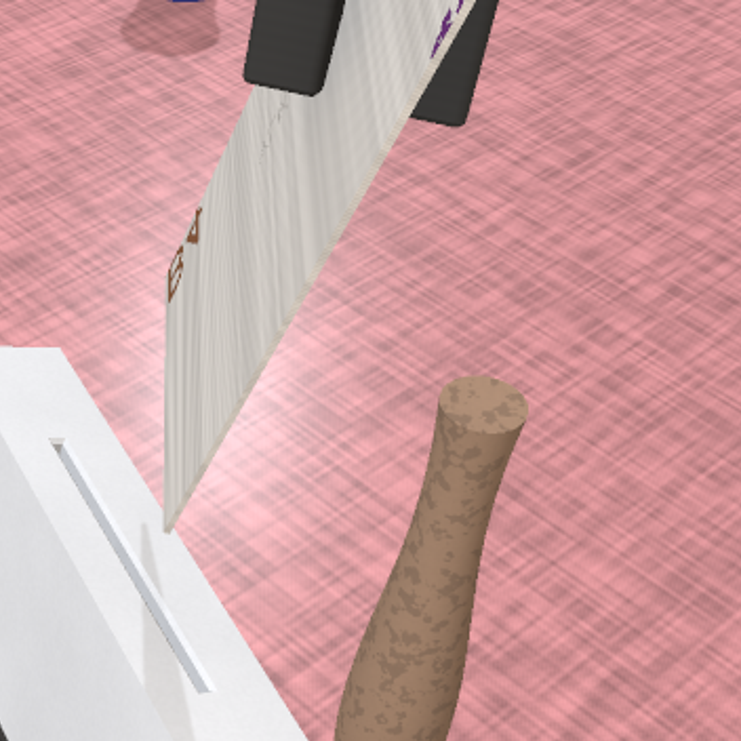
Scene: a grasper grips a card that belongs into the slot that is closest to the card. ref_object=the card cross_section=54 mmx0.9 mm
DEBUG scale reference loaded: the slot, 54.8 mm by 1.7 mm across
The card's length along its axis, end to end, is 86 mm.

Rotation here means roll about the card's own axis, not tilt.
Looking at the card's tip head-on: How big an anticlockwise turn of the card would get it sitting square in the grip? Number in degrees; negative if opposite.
16
